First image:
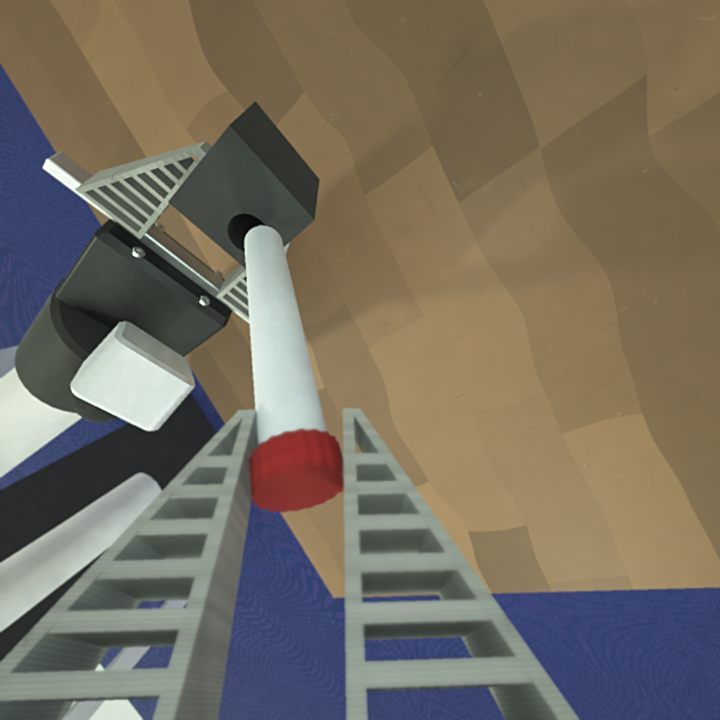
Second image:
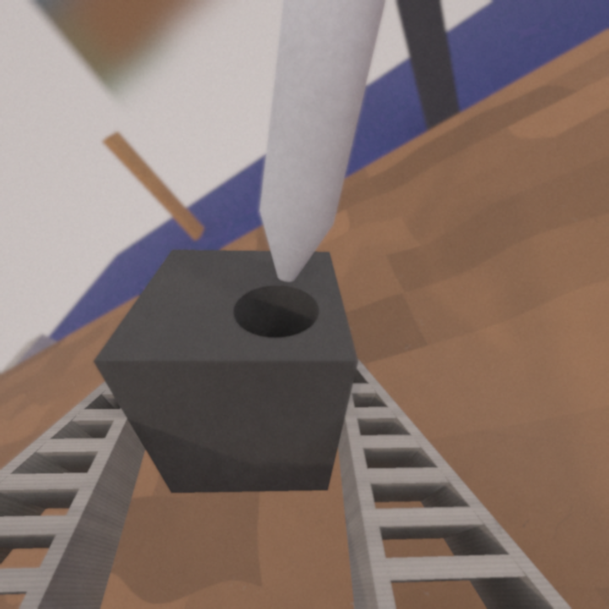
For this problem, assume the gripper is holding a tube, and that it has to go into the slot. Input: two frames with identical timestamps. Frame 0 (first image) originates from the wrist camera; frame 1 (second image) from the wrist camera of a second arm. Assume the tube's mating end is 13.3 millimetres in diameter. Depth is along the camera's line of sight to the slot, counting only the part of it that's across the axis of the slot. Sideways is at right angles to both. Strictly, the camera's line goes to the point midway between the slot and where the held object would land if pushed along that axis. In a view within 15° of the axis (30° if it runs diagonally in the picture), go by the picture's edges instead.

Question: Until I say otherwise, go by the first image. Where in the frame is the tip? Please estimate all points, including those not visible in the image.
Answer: [261, 229]
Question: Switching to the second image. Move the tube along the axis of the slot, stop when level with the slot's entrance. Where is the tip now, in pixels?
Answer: [286, 288]
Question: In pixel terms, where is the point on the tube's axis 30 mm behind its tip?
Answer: [318, 94]
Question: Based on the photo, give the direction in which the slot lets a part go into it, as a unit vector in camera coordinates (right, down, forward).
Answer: [-0.03, 0.79, 0.61]
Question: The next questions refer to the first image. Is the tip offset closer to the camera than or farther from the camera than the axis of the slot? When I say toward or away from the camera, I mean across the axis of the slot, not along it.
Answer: Closer
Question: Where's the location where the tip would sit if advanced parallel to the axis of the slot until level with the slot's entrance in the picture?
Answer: [262, 226]
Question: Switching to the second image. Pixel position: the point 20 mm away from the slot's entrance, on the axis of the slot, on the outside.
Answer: [274, 197]
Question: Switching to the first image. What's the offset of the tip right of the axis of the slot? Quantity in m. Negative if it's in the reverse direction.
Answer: 0.0039
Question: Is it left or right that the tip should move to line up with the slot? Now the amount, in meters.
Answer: Left, 0.0039 m
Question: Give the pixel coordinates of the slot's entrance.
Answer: [248, 234]
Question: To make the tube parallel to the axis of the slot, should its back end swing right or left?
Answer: Left
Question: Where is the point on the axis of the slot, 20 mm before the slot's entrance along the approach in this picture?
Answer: [237, 258]
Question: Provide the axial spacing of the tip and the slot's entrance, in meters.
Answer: 0.0026 m
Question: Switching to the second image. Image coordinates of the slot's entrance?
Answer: [276, 308]
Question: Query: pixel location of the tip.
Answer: [286, 278]
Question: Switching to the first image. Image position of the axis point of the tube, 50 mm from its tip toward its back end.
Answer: [273, 306]
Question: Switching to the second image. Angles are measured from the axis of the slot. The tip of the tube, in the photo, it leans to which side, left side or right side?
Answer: left
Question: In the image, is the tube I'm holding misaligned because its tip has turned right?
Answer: No
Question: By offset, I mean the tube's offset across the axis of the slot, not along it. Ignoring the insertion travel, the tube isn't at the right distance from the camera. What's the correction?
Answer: Bring it closer to the camera.
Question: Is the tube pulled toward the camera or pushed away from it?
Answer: pushed
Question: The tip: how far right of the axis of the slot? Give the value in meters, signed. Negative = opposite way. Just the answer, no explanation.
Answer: 0.0019
